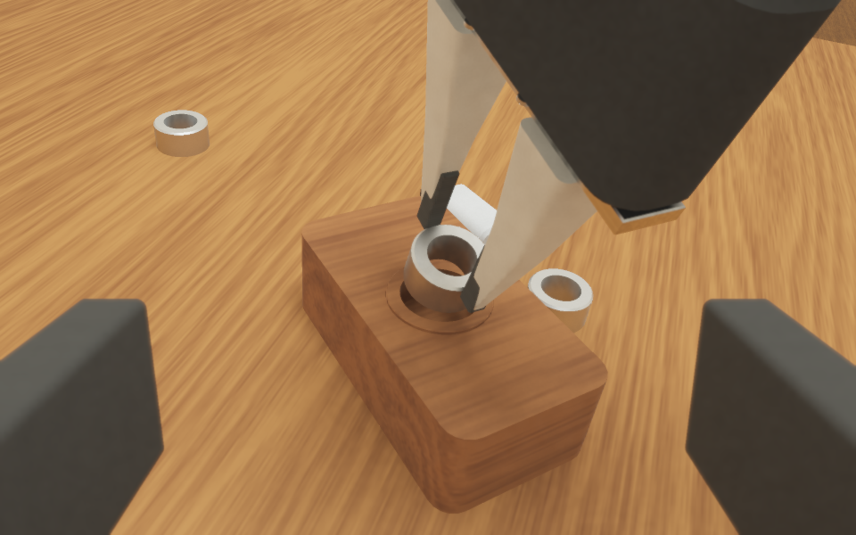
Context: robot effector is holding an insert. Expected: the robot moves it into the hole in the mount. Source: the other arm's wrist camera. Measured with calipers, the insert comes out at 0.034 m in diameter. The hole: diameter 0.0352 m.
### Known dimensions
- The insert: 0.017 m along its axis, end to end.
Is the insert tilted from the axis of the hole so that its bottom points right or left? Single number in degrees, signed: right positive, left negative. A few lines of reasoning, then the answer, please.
Bottom at [442, 279]
10 mm back along its center line: [448, 265]
If it were straight, that would be at [445, 260]
The difference has a component of 3.7 px right
At about 2.4 px/mm, that's 3.7 / 2.4 = 1.5 mm
Its top leans asin(1.5 / 10) = 9° that way, so its bottom points left
So: -9
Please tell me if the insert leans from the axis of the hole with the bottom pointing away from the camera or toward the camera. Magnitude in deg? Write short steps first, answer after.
If it were straight, the insert would be seen about 51° from end-on
It's seen about 38° from end-on
Its top leans 51 - 38 = 13° toward the camera, so its bottom points away from the camera
So: 13 deg away
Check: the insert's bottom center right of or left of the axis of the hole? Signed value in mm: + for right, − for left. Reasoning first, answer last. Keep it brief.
Bottom at [442, 279], hole at [440, 294]
Gap along the axis ≈ 8.1 mm
Pushed straight in, it lands at [440, 293]
Its miss has a component of 0.1 px left
Scale that way ≈ 2.31 px/mm
Offset = 0.1 / 2.31 = 0.0 mm
So: 0.0
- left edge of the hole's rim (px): [400, 288]
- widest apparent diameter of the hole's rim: 81 px
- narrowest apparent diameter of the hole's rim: 52 px
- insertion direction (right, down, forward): [-0.10, 0.78, 0.62]
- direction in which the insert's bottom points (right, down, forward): [-0.22, 0.59, 0.78]
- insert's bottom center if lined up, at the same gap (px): [442, 279]
